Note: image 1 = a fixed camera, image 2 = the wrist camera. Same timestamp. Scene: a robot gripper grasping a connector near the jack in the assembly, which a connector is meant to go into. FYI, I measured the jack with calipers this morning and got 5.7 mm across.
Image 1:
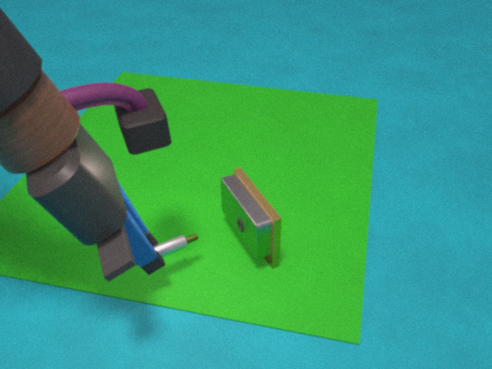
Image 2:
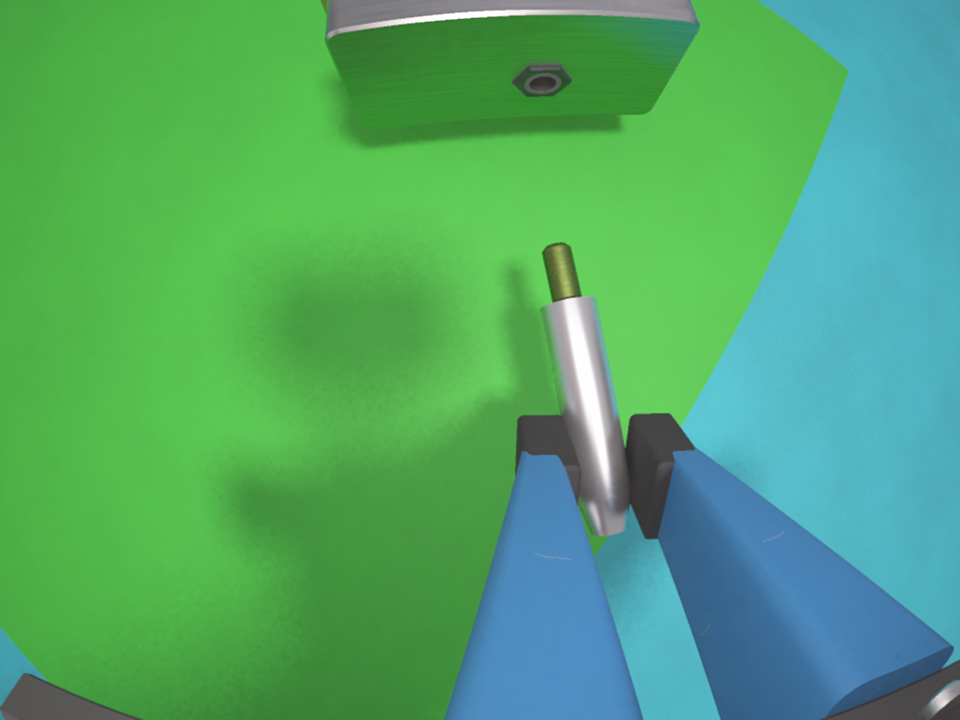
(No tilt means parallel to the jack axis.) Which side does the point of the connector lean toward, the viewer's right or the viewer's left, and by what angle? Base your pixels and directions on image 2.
The viewer's left, 5°

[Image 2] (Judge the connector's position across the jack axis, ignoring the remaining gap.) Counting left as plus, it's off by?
2.1 mm

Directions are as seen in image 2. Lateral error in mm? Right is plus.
-2.1 mm

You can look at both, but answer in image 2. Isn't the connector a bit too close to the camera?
Yes
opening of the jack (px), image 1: (239, 225)
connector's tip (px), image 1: (197, 236)
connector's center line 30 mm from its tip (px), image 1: (162, 250)
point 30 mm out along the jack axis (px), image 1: (205, 236)
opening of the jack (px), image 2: (542, 83)
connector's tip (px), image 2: (555, 245)
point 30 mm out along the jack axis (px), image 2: (563, 215)
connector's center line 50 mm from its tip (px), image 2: (607, 517)
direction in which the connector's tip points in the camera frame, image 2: [-0.18, -0.98, 0.08]
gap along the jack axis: 36.0 mm
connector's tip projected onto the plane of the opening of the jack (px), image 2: (532, 82)
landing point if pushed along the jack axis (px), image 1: (238, 222)

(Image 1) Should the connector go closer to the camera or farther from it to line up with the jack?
Closer

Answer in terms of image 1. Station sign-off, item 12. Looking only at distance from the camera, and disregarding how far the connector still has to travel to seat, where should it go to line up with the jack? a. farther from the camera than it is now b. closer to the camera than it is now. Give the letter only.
b
